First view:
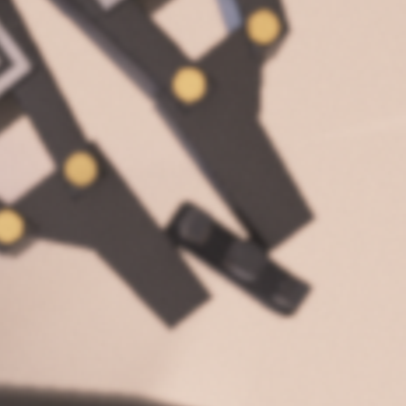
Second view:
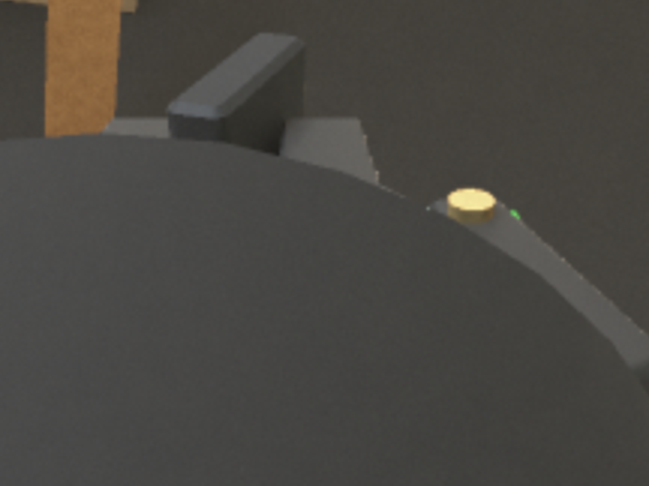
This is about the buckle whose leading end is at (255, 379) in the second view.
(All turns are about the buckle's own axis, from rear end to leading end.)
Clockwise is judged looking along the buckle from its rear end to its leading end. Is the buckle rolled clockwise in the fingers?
Yes
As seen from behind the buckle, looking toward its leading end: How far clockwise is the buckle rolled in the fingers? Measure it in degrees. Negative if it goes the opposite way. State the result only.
18
